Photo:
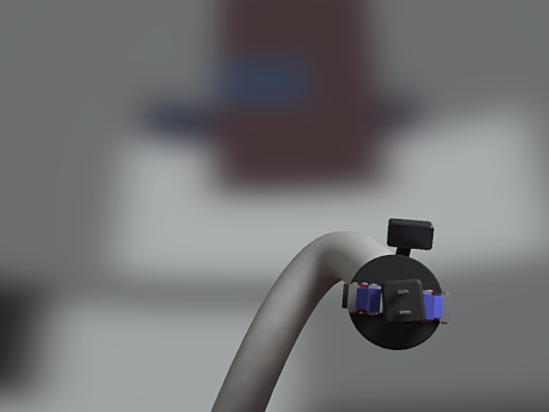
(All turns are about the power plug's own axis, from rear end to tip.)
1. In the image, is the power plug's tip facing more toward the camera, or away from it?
toward
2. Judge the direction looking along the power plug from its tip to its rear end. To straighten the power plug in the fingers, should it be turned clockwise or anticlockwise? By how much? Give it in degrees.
clockwise, 10 degrees
